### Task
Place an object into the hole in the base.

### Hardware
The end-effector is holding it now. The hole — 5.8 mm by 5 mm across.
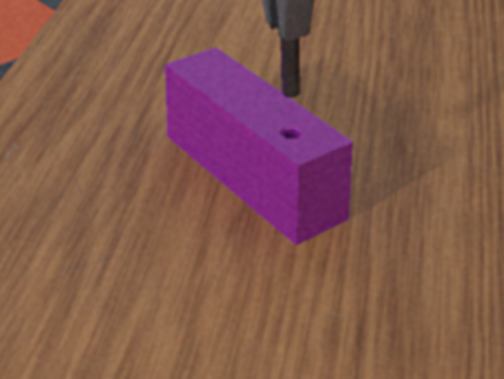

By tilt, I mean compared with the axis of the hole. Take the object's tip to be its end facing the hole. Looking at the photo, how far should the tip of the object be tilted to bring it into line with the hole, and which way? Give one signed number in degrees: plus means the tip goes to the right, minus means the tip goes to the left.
-3°

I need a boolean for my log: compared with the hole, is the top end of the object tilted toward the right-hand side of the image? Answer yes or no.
no

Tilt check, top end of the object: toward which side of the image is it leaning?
Left
